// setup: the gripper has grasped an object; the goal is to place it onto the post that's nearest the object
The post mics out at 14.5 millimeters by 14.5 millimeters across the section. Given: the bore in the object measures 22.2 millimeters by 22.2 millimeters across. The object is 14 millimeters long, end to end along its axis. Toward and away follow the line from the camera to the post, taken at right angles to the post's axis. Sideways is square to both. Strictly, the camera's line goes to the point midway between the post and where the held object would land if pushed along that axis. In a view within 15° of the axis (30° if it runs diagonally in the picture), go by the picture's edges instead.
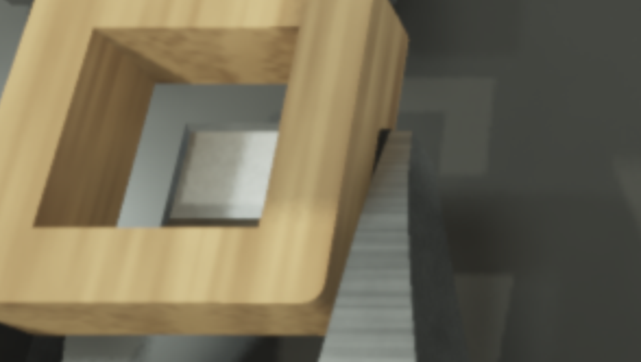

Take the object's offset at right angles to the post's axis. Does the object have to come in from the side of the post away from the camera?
No

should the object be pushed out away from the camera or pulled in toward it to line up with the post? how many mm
pushed out away from the camera, 1 mm

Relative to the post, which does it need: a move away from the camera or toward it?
away
